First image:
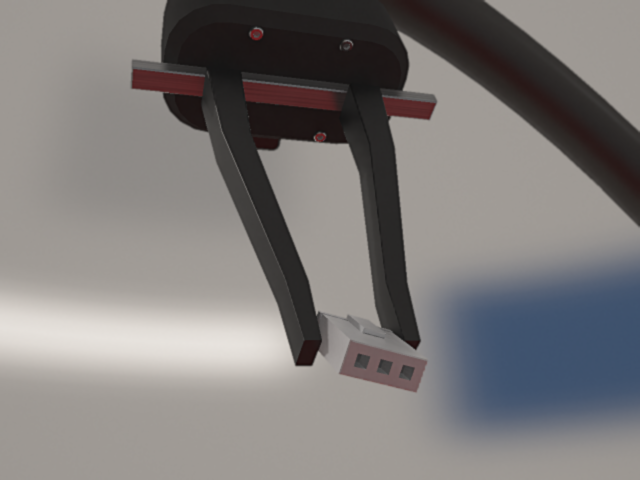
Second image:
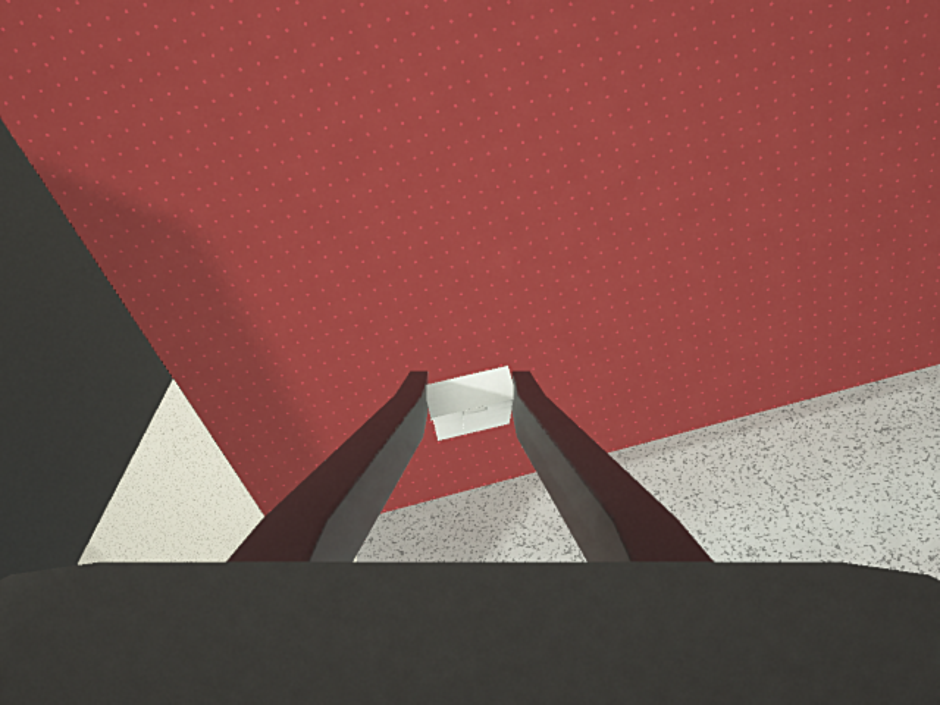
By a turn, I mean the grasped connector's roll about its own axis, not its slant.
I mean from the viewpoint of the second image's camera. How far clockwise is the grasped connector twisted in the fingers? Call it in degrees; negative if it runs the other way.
-13.8
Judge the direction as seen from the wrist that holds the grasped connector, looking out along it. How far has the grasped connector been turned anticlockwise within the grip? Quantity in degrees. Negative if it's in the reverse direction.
+13.8
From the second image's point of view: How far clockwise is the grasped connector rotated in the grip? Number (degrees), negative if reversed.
-13.8
